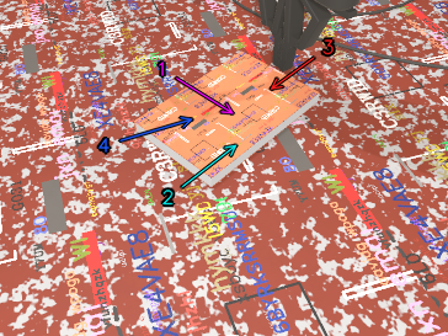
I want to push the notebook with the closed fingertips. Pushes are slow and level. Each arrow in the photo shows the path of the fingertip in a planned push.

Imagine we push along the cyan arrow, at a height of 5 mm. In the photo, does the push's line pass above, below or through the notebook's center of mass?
Below it

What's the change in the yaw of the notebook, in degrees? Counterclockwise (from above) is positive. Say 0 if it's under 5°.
13
